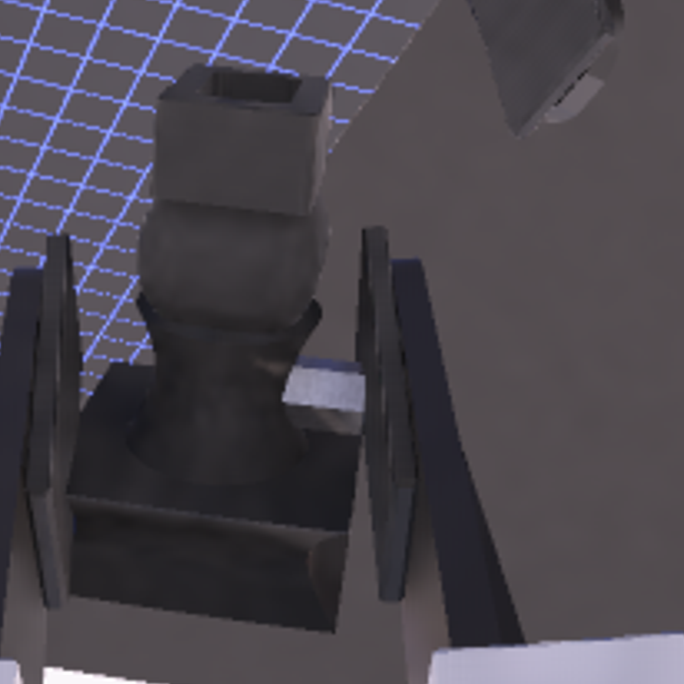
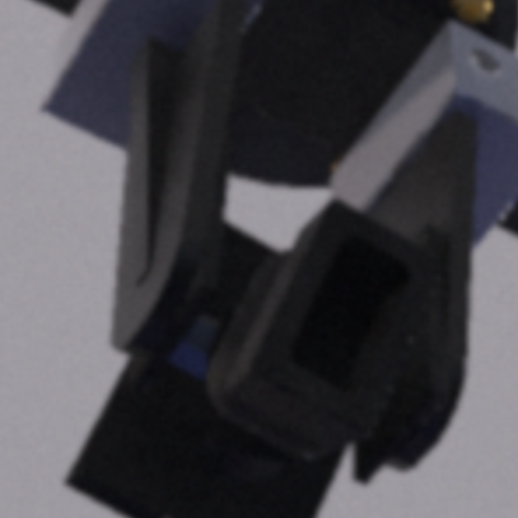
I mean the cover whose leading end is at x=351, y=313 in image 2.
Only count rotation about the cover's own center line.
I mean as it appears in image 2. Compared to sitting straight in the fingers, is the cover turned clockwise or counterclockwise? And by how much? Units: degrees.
Clockwise, 8°
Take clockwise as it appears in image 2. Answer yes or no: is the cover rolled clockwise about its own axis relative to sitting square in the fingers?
Yes
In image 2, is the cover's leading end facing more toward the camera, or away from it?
Toward
